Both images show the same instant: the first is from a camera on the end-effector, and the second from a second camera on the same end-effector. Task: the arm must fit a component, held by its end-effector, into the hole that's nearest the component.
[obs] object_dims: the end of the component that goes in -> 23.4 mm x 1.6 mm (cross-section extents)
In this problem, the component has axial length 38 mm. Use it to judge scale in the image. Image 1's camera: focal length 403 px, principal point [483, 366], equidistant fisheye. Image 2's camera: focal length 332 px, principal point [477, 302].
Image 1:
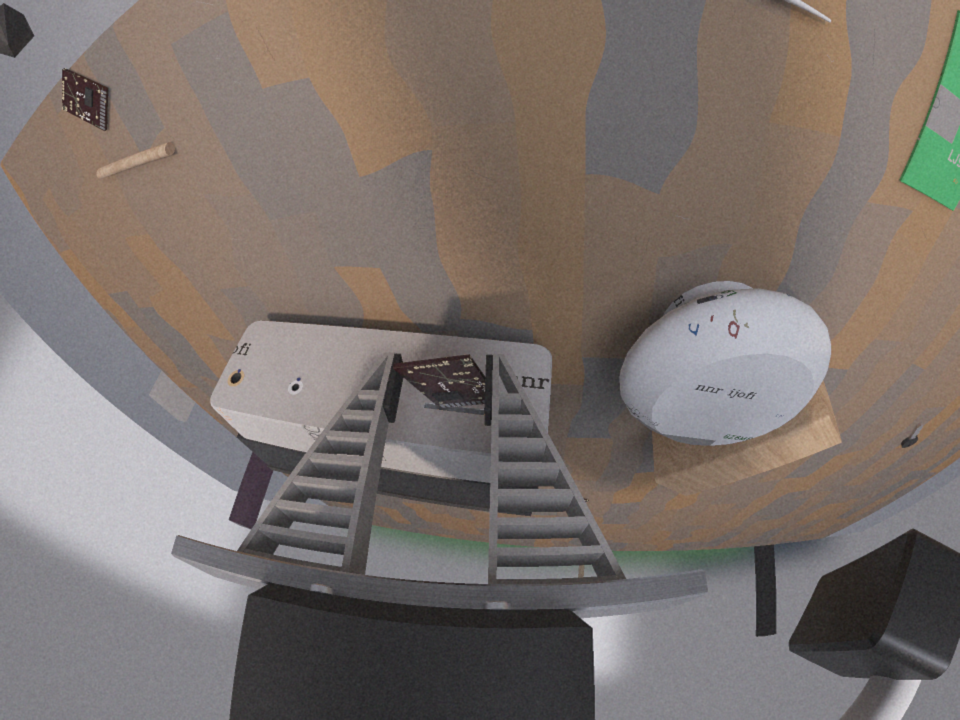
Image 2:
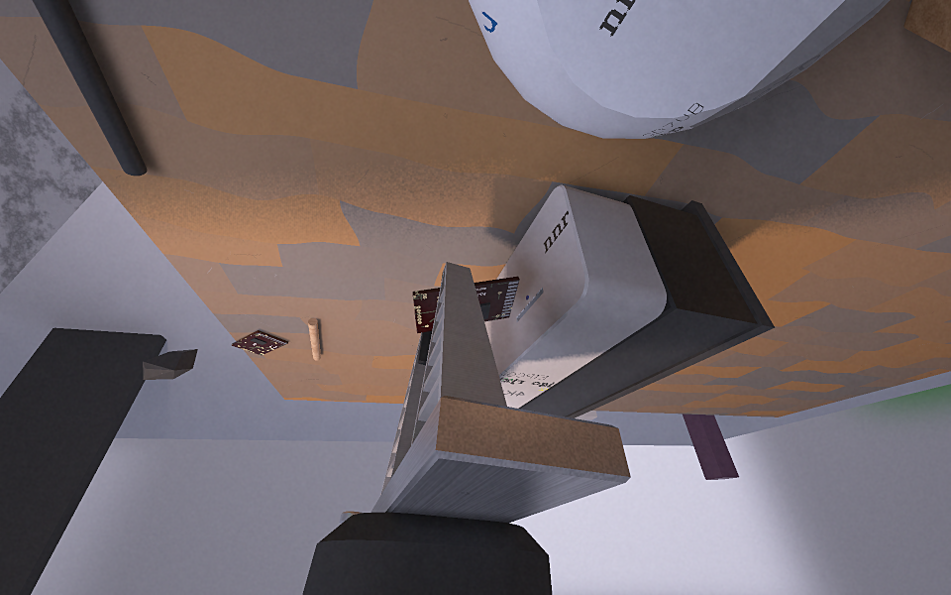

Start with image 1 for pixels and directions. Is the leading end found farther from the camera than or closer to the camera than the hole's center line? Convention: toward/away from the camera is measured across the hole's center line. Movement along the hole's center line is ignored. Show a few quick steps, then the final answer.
Image 1: leading end at [469, 403], hole at [454, 408]
Image 2: leading end at [513, 298], hole at [528, 306]
Let g be the gap along the axis, d the offset away from image 1's camera, and s the offset to the right in image 1
s ≈ 6.1 mm
In image 1 it looks 0.9 mm out along the axis: 0.5 g + 0.87 d - 0.03 s = 0.9
In image 2 it looks 6.1 mm out along the axis: 0.9 g + 0.34 d - 0.26 s = 6.1
Solving: g = 10.3 mm, d = -4.7 mm
Answer: closer
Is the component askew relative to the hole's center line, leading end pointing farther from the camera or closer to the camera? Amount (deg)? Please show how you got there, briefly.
Leading end at [469, 403]
30 mm back along its center line: [439, 372]
If it were straight, that would be at [464, 353]
The difference has a component of 12.2 px closer to the camera
At about 2.69 px/mm, that's 12.2 / 2.69 = 4.5 mm
Its tail end leans asin(4.5 / 30) = 9° that way, so its leading end points farther from the camera
Answer: farther, 9°
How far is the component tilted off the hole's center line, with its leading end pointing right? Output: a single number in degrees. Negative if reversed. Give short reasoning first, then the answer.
Leading end at [469, 403]
30 mm back along its center line: [439, 372]
If it were straight, that would be at [464, 353]
The difference has a component of 27.0 px left
At about 3.33 px/mm, that's 27.0 / 3.33 = 8.1 mm
Its tail end leans asin(8.1 / 30) = 16° that way, so its leading end points right
Answer: 16
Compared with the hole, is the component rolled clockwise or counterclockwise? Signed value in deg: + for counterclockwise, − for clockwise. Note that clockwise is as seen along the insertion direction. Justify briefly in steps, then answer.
Across its leading end, its midline runs from [439, 406] to [501, 400]
Matched to the hole, that would run from [439, 402] to [500, 404]
So it's rolled about 6° counterclockwise
Answer: 6
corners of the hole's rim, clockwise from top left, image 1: [425, 402], [484, 409], [484, 414], [423, 407]
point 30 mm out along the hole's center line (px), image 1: [446, 363]
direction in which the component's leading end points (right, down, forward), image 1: [0.27, 0.39, 0.88]
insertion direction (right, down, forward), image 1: [0.02, 0.58, 0.81]
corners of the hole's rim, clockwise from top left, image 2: [542, 287], [543, 292], [517, 322], [516, 317]
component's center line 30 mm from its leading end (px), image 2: [436, 310]
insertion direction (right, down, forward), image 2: [0.95, 0.15, 0.29]
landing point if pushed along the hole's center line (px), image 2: [537, 302]
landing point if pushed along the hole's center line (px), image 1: [471, 416]
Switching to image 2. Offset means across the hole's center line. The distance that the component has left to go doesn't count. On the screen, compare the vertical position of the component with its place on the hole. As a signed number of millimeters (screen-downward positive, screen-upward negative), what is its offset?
-2.0 mm
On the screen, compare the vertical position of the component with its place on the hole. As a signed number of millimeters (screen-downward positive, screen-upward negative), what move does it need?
+2.0 mm
